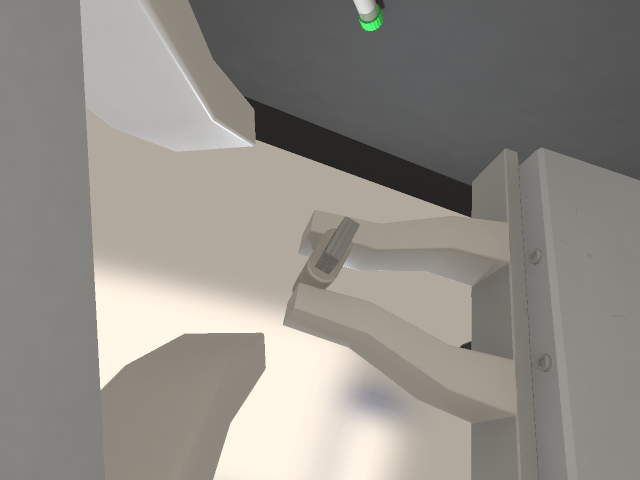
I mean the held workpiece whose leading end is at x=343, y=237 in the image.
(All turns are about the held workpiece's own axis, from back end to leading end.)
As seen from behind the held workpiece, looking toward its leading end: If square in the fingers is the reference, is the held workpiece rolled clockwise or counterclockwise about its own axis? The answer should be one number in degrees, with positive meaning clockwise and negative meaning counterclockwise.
-17
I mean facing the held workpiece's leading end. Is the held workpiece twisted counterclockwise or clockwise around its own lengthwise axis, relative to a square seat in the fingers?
Clockwise
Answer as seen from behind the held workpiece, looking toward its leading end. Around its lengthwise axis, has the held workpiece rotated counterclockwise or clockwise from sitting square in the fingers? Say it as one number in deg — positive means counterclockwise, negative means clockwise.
17
